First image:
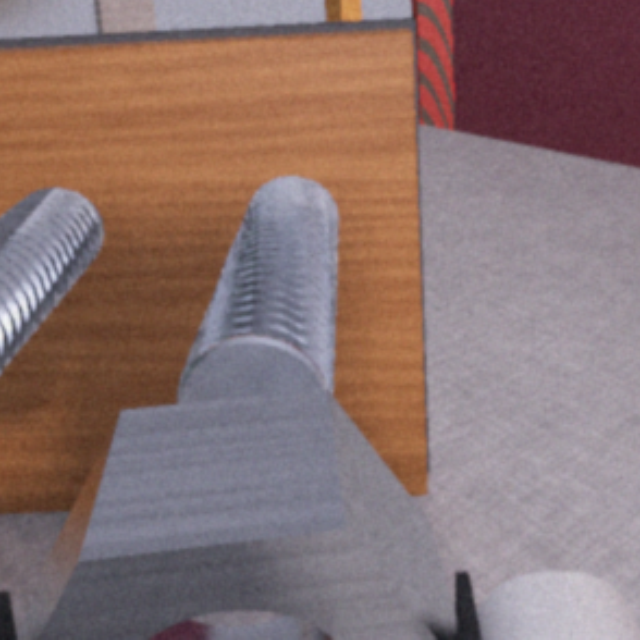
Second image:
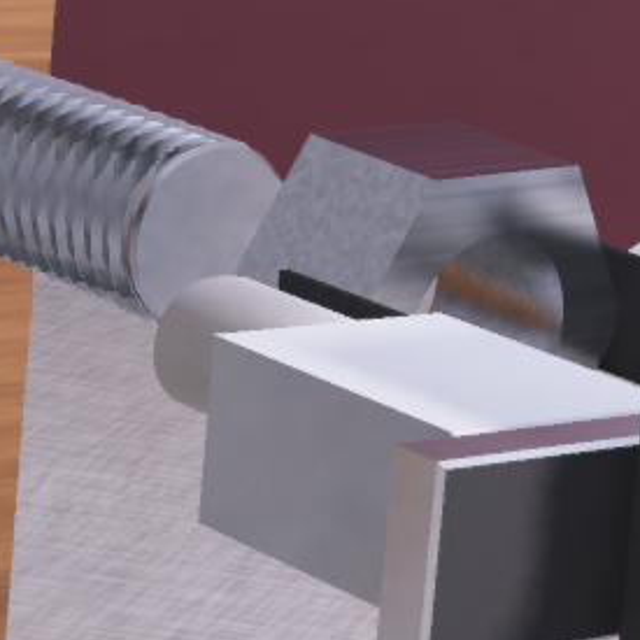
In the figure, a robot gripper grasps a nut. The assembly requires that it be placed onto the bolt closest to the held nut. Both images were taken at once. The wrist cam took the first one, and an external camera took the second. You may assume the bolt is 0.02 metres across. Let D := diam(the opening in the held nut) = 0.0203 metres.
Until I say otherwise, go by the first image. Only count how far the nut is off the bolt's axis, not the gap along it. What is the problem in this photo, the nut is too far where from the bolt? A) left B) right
B
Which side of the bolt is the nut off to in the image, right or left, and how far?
Right, 1 mm
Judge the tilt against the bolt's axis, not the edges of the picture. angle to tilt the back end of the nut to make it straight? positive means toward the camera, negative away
+2°
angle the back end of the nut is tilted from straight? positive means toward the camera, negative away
-2°
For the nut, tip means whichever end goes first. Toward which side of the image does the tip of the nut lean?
Left
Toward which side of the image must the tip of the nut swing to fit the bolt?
Right
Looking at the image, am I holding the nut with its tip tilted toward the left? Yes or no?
Yes
